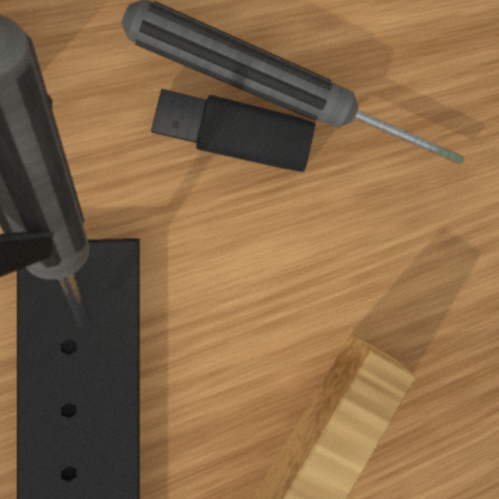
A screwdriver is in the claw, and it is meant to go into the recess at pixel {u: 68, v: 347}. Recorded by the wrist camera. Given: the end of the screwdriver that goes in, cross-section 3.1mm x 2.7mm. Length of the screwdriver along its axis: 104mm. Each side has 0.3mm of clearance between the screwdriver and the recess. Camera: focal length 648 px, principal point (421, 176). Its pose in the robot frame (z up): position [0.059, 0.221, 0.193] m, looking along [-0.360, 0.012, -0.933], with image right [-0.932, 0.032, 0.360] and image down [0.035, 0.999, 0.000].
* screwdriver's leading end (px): (84, 322)
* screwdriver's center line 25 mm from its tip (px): (69, 283)
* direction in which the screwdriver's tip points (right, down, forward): [-0.28, 0.53, 0.80]
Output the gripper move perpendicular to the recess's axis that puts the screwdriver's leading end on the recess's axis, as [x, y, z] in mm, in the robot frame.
[4.4, 6.9, 0.0]
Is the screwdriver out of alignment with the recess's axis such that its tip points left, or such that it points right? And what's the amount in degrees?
right, 2 degrees
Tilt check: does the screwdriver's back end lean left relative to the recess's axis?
yes
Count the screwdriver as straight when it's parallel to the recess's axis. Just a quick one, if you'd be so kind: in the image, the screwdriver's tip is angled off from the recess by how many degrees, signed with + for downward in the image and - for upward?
+32°
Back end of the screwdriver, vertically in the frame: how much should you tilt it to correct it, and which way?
32°, down
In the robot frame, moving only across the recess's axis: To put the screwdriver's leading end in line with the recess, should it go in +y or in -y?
+y
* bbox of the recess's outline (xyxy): [61, 339, 76, 354]
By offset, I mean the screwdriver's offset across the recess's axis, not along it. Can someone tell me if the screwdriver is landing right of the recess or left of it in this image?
It's landing right of it.
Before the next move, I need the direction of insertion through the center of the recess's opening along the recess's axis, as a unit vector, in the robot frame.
[0.00, 0.00, -1.00]
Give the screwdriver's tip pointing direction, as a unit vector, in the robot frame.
[-0.01, 0.53, -0.85]
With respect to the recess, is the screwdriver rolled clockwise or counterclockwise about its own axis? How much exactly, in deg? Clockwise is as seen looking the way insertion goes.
0 degrees
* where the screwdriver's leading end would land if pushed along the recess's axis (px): (87, 318)
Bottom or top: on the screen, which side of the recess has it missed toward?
top
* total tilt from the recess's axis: 32 degrees
